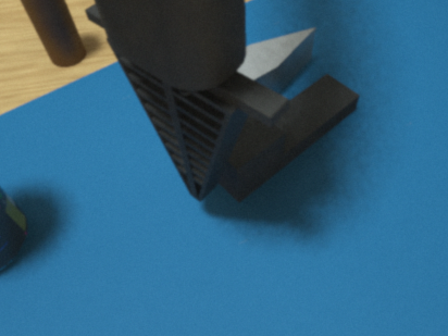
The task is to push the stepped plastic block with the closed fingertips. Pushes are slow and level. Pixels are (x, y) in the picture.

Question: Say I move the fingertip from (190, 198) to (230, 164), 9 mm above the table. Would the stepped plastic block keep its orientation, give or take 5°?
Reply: Yes.
